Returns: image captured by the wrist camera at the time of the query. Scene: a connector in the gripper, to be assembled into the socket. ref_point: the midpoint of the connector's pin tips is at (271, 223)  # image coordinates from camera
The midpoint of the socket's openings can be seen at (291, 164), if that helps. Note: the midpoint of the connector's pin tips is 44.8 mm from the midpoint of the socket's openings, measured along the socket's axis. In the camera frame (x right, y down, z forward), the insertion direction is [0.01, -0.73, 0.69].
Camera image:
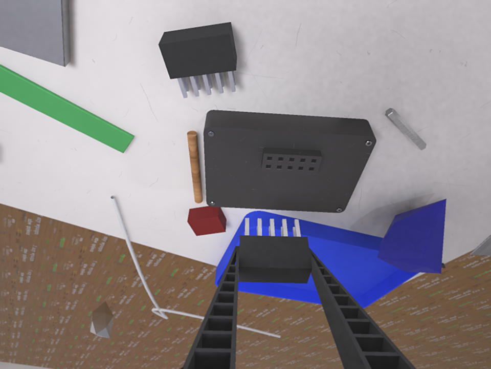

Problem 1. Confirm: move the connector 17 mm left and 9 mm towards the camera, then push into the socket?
Not yet. That move goes the wrong way. Shift the connector 17 mm right and 9 mm towards the camera. Then slide it straight in.

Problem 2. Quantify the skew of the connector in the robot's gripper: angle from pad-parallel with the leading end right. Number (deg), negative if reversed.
0

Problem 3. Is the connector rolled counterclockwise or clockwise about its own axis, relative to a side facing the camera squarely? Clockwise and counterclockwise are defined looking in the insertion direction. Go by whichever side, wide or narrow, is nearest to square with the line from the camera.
Clockwise

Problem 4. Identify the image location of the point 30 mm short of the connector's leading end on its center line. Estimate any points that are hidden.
(273, 264)

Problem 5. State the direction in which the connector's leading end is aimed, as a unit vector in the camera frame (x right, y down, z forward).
[0.01, -0.70, 0.71]

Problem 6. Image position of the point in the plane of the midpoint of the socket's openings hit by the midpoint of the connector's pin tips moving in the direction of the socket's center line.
(268, 175)
